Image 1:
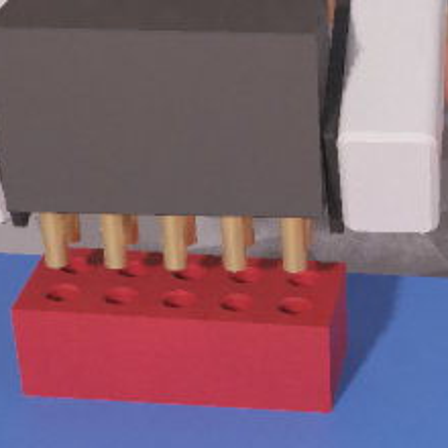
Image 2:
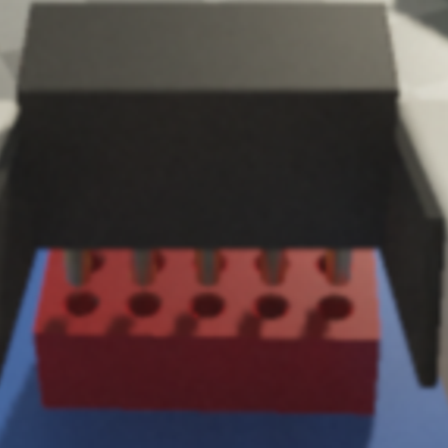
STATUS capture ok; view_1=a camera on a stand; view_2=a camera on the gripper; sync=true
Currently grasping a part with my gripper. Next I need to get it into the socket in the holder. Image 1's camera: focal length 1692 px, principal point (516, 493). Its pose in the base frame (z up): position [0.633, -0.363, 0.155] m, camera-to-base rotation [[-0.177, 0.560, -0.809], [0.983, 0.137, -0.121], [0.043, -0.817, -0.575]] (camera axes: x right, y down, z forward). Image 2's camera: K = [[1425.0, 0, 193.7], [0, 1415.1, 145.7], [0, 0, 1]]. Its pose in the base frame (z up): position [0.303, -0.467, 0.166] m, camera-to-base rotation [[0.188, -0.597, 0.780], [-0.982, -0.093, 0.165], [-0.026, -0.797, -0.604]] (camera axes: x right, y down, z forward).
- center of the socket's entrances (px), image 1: (183, 285)
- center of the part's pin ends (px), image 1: (181, 253)
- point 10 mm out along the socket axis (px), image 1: (178, 219)
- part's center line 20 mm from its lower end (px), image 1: (169, 112)
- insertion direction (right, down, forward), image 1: [-0.04, 0.82, 0.57]
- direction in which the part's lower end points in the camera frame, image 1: [-0.02, 0.85, 0.53]
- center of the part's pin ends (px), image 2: (208, 255)
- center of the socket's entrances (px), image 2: (208, 284)
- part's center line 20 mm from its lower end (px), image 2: (207, 134)
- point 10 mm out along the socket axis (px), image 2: (207, 224)
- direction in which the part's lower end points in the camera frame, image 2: [0.01, 0.76, 0.65]
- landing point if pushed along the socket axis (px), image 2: (208, 284)
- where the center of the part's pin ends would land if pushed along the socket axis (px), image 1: (183, 285)
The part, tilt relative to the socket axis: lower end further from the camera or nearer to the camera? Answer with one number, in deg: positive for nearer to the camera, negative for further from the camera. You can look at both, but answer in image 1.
3
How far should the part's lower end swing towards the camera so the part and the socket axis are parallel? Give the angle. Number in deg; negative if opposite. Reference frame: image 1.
-3
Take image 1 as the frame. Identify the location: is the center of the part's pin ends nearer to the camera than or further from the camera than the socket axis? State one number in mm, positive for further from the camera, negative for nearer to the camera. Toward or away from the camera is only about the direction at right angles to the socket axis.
0
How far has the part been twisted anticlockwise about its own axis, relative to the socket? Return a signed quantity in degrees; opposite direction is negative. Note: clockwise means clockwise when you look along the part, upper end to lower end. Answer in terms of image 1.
2
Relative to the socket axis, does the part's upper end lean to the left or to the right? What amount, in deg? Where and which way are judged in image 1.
0 degrees
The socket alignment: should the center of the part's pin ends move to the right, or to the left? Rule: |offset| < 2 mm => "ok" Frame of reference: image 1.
ok
